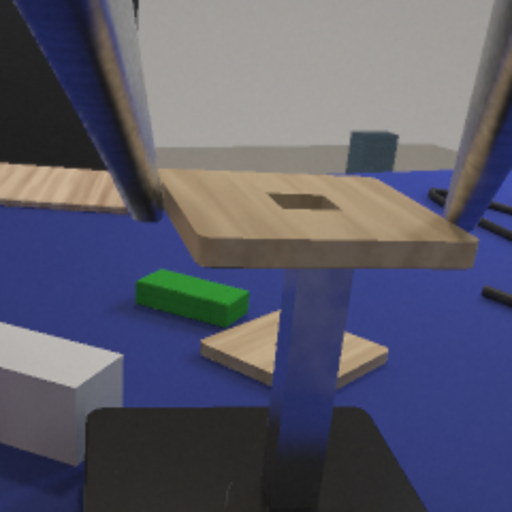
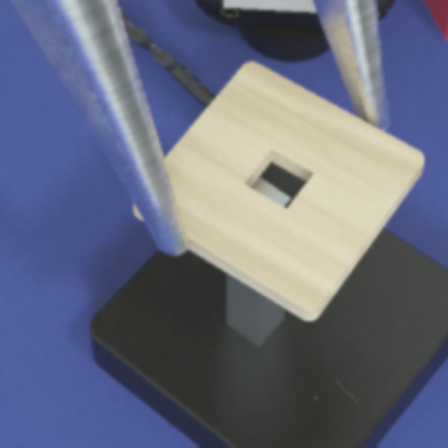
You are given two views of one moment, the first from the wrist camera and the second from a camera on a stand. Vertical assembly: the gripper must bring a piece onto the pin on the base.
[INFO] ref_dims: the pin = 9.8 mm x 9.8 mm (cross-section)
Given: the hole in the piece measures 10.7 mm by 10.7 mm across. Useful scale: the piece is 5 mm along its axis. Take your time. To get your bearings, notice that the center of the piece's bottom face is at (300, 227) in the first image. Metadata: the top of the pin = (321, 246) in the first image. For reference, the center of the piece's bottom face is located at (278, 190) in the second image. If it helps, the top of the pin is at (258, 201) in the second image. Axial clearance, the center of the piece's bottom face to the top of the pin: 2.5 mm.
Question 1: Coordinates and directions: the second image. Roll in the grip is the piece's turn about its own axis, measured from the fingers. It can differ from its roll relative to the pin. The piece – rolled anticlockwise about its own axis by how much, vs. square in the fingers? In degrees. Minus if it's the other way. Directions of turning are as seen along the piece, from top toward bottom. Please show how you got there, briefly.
Across its bottom, its midline runs from (191, 139) to (371, 244)
Square in the fingers, that would run from (214, 120) to (348, 266)
So it's rolled about 18° anticlockwise
Answer: 18
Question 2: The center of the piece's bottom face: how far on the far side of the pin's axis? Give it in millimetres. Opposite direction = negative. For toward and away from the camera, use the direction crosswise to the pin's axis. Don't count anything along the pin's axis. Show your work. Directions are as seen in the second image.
The second image: bottom at (278, 190), pin at (258, 201)
The first image: bottom at (300, 227), pin at (321, 246)
Let g be the gap along the axis, d the offset away from the second image's camera, and s the offset to the right in the second image
s ≈ 4.1 mm
In the second image it looks 2.4 mm out along the axis: 0.54 g + 0.84 d - 0.01 s = 2.4
In the first image it looks 2.8 mm out along the axis: 0.96 g - 0.22 d + 0.17 s = 2.8
Solving: g = 2.5 mm, d = 1.3 mm
Answer: 1.3
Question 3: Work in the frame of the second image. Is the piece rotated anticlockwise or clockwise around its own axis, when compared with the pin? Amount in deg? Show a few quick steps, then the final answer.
Across its bottom, its midline runs from (191, 139) to (371, 244)
Matched to the pin, that would run from (196, 134) to (365, 250)
So it's rolled about 5° anticlockwise
Answer: 5° anticlockwise
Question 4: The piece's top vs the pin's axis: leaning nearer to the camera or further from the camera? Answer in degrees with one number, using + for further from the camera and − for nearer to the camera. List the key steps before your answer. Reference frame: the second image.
If it were straight, the piece would be seen about 33° from end-on
It's seen about 33° from end-on
Its top leans 33 - 33 = 0°
Answer: 0
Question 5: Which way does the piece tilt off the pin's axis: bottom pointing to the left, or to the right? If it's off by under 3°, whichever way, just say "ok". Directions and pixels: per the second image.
ok
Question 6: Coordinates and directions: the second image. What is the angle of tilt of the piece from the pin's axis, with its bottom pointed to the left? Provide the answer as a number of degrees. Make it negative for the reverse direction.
0
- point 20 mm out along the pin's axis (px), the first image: (337, 128)
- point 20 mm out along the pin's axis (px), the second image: (260, 147)
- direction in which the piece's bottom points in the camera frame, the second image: [0.04, 0.64, 0.77]
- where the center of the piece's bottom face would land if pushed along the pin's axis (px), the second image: (278, 196)
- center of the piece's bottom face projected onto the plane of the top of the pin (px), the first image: (298, 241)
